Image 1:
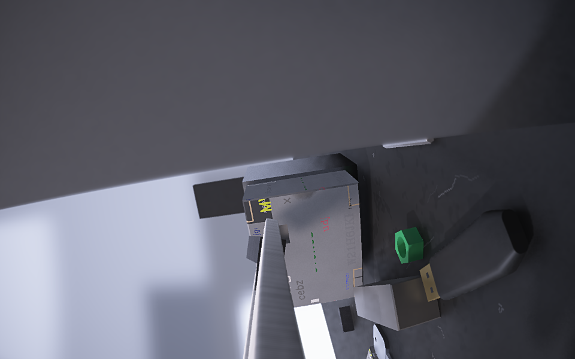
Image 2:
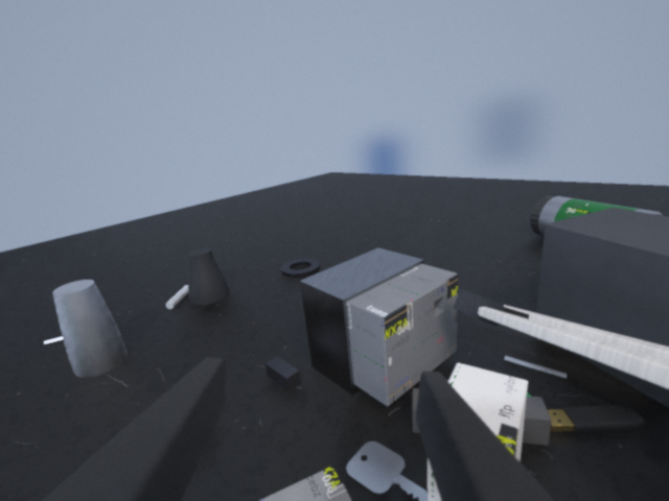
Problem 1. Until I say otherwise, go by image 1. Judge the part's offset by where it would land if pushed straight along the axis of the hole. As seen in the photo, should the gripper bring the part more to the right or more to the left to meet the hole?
It should bring it more to the right.
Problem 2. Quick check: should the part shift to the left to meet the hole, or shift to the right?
It should shift to the right.
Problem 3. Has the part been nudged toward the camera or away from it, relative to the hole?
Away from it
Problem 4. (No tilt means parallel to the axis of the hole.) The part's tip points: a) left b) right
a
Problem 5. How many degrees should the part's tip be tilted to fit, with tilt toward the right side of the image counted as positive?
14°
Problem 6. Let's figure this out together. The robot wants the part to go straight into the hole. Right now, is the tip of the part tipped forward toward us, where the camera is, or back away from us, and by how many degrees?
Back away from us, 25 degrees.
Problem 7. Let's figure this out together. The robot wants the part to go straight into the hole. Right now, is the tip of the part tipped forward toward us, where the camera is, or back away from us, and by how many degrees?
Back away from us, 25 degrees.
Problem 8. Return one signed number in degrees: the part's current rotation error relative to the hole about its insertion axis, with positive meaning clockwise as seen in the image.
20
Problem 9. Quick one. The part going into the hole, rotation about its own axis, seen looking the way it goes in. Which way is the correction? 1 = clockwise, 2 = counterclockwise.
2
